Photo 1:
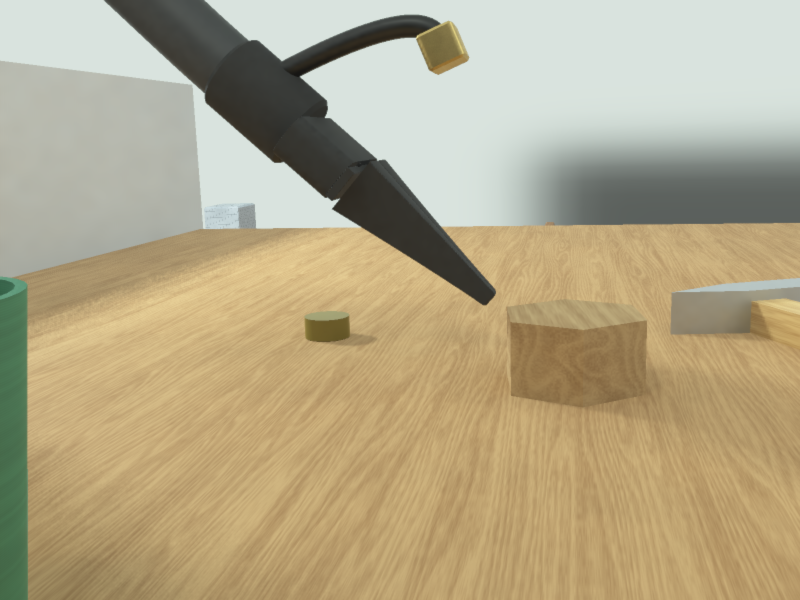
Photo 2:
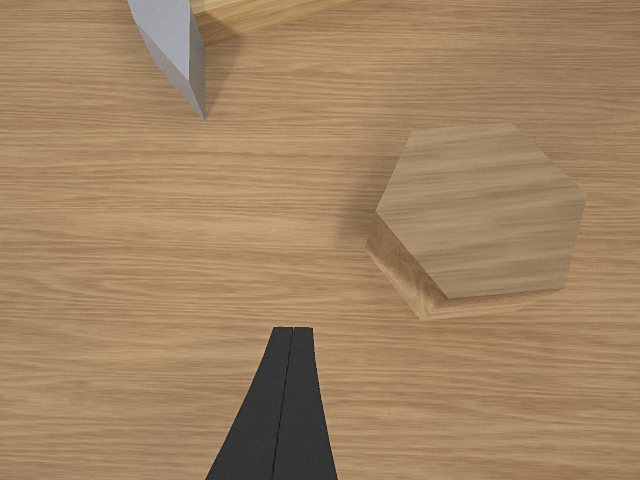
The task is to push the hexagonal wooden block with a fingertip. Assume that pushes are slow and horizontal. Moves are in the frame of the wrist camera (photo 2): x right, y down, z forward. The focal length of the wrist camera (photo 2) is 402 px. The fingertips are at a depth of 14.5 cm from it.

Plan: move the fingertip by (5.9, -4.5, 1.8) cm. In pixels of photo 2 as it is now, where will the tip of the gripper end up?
(441, 214)

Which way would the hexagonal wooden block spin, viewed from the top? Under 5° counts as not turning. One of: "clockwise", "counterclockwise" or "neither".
clockwise

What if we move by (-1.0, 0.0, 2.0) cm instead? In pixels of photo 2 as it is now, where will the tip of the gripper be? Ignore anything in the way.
(272, 324)

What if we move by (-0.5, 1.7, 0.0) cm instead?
(280, 382)

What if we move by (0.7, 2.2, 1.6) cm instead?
(314, 381)
